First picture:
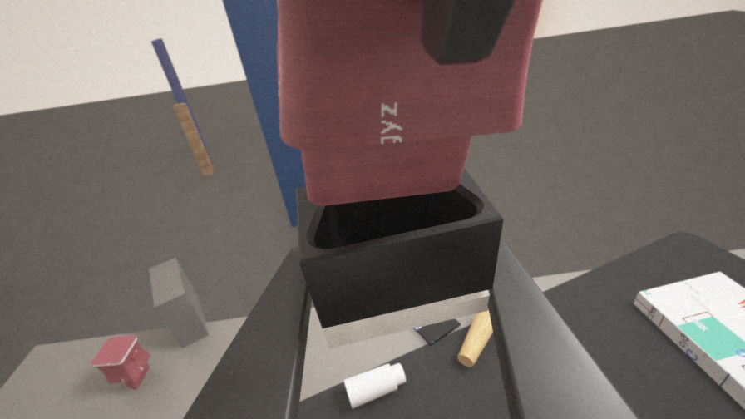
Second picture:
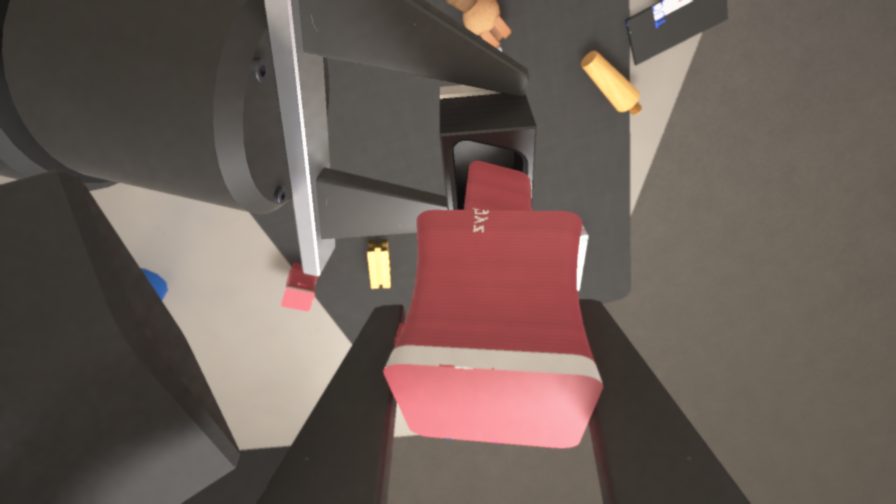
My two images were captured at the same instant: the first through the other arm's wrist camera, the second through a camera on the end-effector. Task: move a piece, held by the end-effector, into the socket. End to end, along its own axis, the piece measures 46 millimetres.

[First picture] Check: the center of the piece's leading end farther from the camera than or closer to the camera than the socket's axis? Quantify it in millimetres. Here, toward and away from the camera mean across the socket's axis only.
1.8 mm farther
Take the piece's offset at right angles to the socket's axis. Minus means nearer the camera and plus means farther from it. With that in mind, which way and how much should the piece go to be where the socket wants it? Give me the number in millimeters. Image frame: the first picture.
-1.8 mm
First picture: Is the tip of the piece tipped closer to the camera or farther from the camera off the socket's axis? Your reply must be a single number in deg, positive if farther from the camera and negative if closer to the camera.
+6
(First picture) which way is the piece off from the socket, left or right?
left
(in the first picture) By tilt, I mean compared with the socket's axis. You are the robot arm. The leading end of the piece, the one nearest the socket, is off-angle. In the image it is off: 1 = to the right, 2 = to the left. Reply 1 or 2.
2
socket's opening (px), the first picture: [389, 201]
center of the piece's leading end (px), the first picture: [379, 174]
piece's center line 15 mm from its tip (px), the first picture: [384, 94]
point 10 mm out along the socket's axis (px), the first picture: [384, 151]
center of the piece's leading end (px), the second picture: [500, 204]
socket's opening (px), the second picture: [489, 196]
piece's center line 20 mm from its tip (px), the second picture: [496, 276]
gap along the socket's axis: 4.4 mm
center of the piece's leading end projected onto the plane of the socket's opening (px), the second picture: [498, 192]
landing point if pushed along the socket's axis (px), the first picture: [381, 195]
